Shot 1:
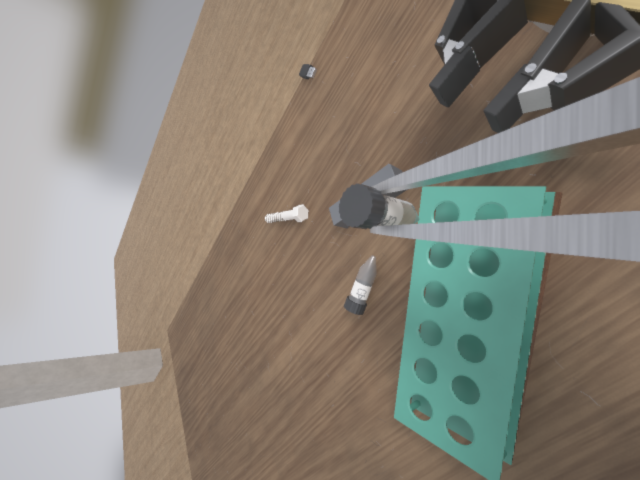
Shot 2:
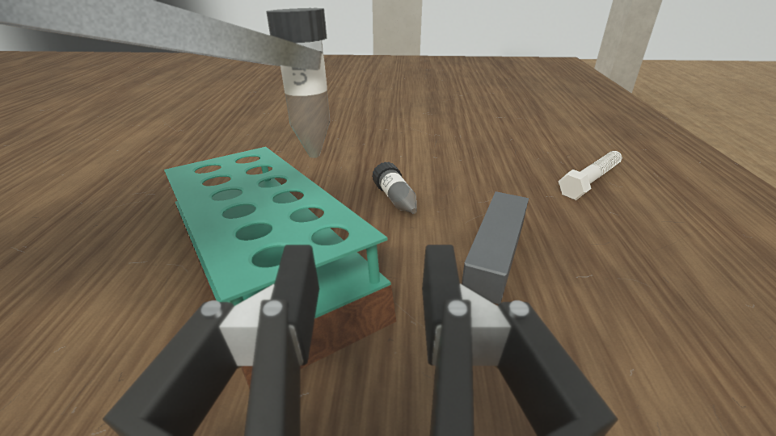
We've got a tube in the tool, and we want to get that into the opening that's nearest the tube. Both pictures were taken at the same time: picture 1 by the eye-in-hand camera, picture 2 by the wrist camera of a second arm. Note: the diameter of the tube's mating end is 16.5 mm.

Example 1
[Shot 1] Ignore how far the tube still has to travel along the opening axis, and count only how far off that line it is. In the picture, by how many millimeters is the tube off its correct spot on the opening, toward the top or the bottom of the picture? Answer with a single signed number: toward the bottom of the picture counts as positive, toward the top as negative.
+4.9 mm

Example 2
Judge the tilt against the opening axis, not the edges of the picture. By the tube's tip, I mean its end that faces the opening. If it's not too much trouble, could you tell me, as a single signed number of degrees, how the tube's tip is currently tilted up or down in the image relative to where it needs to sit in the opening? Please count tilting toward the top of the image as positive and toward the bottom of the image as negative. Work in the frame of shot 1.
-2.9°

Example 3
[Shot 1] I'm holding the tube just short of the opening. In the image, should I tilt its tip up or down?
Up
